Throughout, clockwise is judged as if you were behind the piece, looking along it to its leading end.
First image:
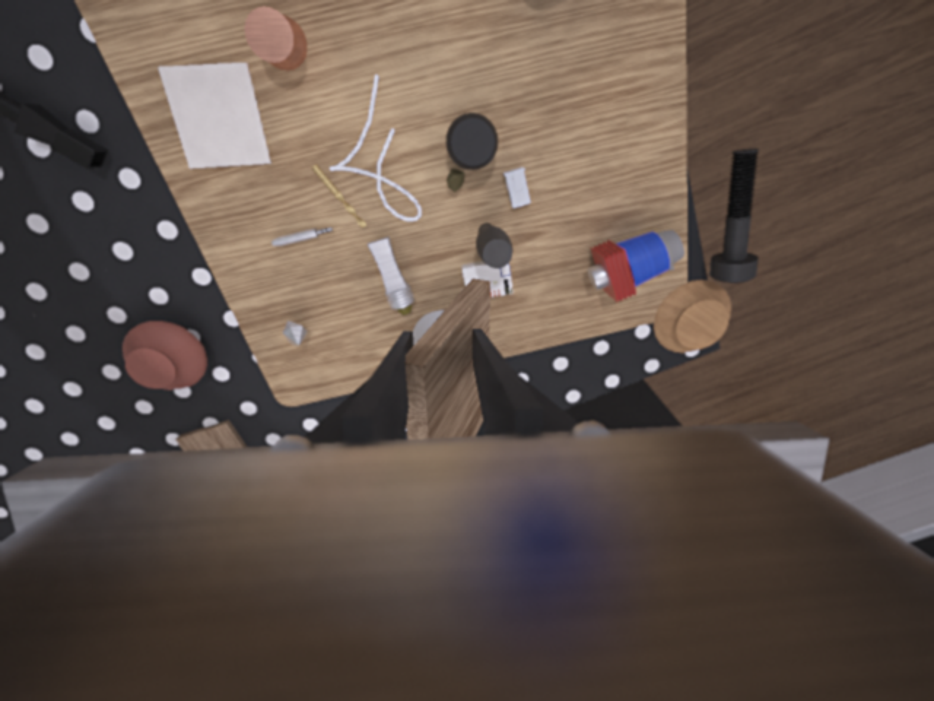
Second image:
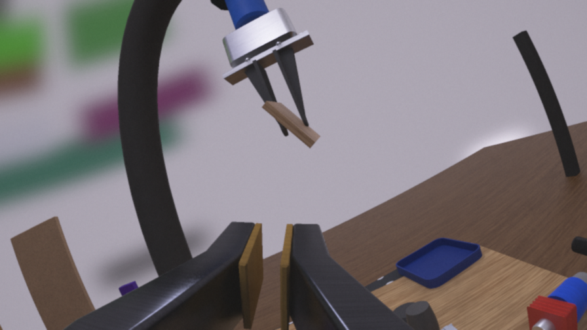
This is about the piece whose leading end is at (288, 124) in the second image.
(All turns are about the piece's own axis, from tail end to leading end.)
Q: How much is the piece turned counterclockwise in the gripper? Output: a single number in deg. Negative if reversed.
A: -25.0
